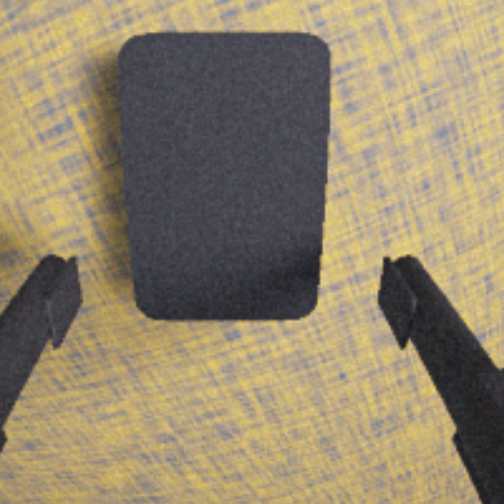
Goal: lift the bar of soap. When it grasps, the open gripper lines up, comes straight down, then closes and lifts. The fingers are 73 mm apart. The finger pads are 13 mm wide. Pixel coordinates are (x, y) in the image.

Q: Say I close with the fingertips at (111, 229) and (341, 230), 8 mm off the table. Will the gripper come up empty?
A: No.
